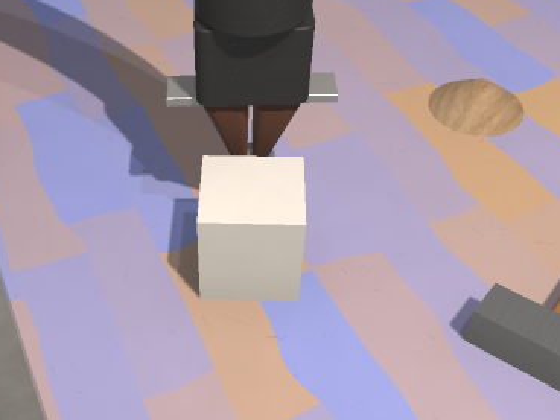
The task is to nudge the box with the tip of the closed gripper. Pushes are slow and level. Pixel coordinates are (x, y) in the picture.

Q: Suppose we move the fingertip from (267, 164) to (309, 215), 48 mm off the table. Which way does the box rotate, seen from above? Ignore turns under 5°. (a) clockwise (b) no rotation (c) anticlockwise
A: a
